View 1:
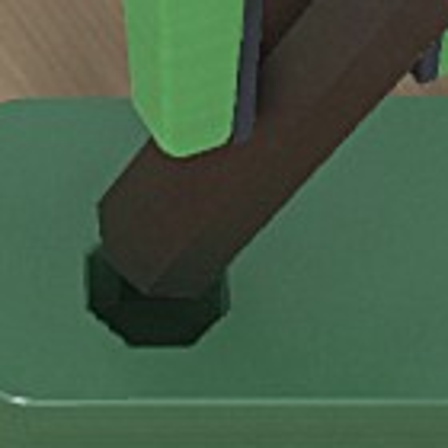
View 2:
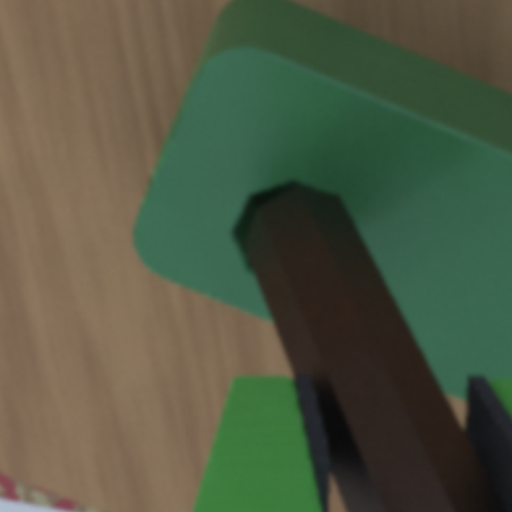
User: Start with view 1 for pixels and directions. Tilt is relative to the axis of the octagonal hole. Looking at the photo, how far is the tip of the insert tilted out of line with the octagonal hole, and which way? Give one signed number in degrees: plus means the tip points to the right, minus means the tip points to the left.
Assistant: -18°
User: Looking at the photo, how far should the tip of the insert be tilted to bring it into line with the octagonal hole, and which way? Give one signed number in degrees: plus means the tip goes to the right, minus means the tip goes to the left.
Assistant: 18°
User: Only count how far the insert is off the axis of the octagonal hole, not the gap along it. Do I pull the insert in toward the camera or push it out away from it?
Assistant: Pull it in toward the camera, 2.4 mm.
